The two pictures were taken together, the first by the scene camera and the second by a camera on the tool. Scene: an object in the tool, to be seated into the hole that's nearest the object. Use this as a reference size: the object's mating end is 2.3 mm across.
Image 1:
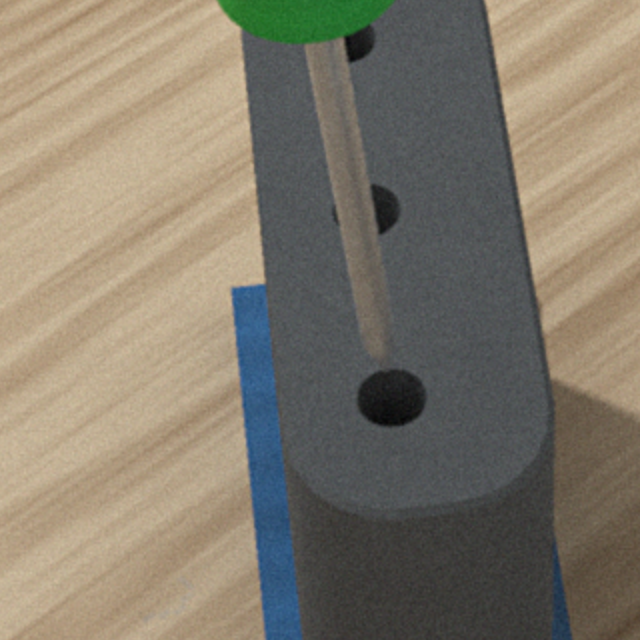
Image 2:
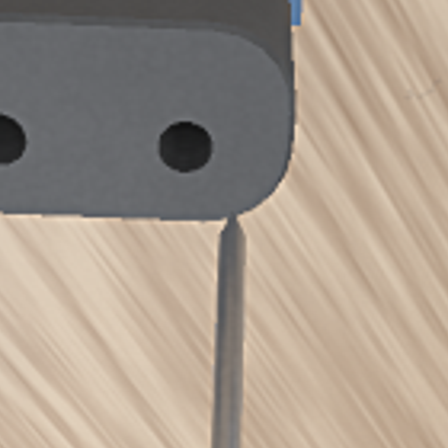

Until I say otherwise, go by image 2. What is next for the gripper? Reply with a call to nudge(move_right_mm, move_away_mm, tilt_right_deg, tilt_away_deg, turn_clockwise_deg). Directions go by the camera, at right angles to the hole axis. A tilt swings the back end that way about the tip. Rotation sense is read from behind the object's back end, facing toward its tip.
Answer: nudge(-4.2, -0.7, 1, -4, 0)
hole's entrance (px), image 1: [391, 397]
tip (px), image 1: [385, 369]
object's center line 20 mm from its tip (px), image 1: [350, 181]
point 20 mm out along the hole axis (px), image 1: [382, 220]
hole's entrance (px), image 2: [185, 147]
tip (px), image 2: [233, 214]
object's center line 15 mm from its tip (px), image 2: [229, 330]
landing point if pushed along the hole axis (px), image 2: [233, 155]
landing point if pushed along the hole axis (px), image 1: [389, 450]
